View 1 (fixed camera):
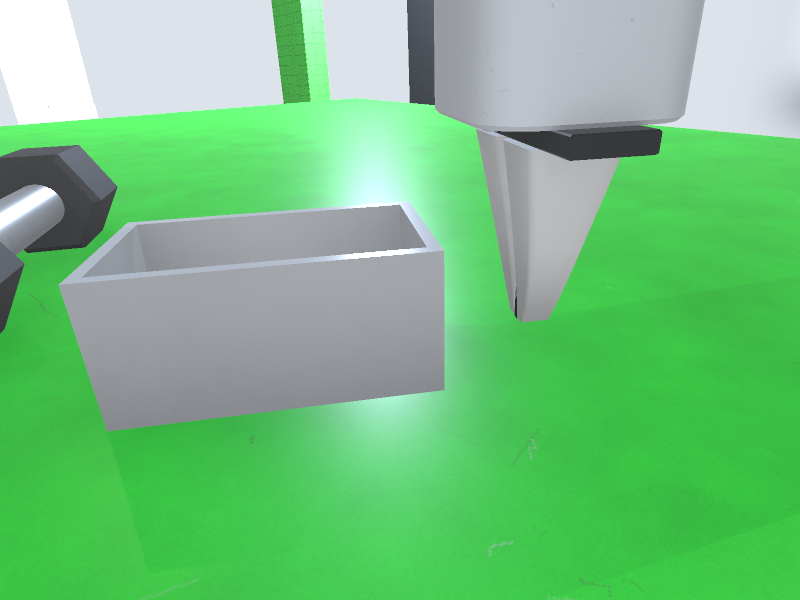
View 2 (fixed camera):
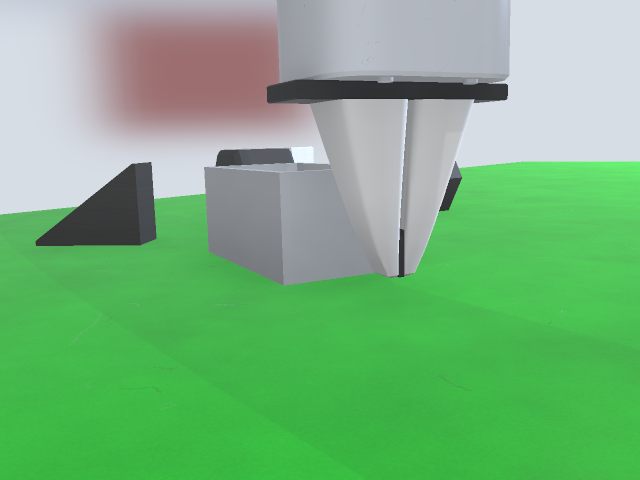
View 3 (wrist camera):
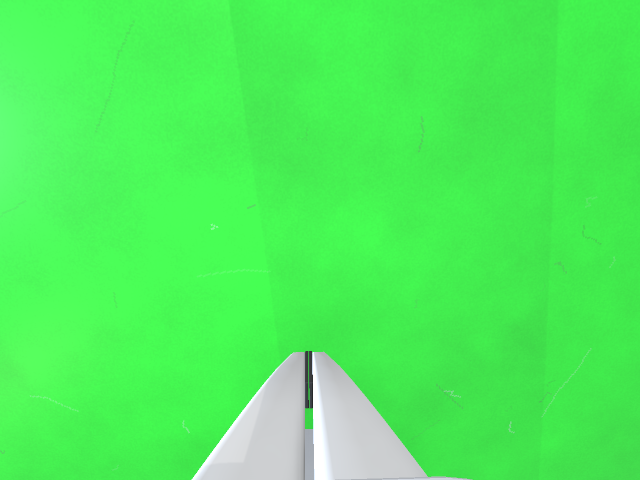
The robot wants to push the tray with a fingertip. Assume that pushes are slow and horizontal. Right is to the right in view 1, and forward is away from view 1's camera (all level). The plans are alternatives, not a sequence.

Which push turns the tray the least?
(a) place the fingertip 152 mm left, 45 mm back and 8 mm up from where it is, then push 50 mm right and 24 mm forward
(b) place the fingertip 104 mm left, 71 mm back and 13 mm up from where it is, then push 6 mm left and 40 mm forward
(a)
